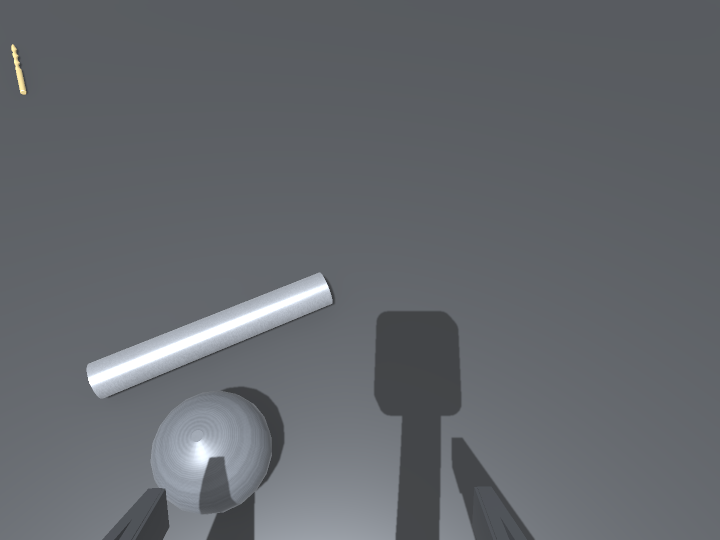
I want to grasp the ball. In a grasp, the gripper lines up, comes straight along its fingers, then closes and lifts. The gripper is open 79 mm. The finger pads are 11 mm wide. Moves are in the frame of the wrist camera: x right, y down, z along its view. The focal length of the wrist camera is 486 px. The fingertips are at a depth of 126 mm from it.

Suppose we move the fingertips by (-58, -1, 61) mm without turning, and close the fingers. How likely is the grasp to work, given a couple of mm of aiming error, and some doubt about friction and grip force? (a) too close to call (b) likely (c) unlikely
b

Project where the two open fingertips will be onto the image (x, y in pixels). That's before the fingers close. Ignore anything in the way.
(79, 426) and (284, 425)
